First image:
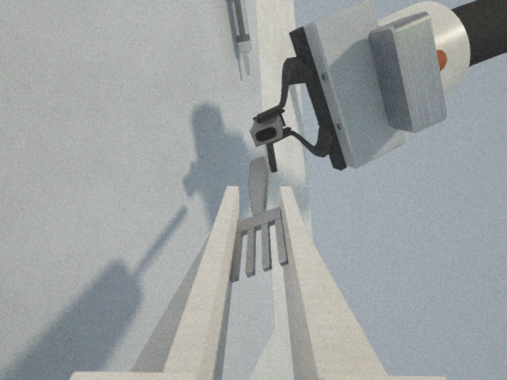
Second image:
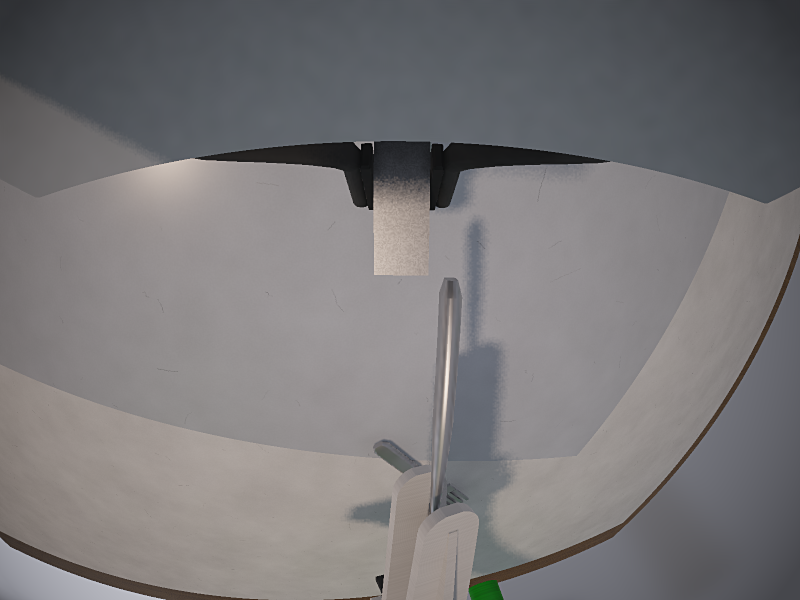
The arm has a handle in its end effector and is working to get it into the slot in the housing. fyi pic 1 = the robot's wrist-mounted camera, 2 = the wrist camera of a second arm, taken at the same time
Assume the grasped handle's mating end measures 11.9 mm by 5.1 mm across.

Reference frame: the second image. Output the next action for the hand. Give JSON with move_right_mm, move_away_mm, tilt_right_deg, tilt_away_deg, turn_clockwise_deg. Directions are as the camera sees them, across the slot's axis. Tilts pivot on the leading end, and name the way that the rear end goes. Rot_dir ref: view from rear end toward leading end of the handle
{"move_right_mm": -11.9, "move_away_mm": -10.1, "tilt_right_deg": 0, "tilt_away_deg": 6, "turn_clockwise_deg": 0}
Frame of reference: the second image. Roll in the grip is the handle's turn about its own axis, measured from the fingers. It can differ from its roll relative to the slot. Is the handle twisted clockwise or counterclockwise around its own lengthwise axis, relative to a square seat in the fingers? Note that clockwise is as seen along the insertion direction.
Counterclockwise
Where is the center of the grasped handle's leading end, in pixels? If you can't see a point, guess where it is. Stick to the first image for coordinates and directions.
(259, 159)
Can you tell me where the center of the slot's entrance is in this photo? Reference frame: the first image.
(265, 134)
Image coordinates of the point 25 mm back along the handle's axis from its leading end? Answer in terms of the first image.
(259, 172)
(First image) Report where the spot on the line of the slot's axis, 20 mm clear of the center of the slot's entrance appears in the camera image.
(263, 143)
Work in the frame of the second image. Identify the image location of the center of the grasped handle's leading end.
(451, 279)
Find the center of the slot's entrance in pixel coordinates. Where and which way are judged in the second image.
(401, 267)
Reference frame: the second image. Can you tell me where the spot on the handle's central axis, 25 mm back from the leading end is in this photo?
(446, 371)
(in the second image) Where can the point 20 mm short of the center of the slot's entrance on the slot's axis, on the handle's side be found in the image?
(400, 349)
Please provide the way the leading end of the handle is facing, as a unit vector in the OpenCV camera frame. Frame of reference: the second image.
[0.02, -0.98, -0.19]
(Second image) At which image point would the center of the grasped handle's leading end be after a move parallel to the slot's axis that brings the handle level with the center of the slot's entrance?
(451, 260)
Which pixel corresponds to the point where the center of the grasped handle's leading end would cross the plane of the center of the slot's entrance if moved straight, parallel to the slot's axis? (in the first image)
(259, 157)
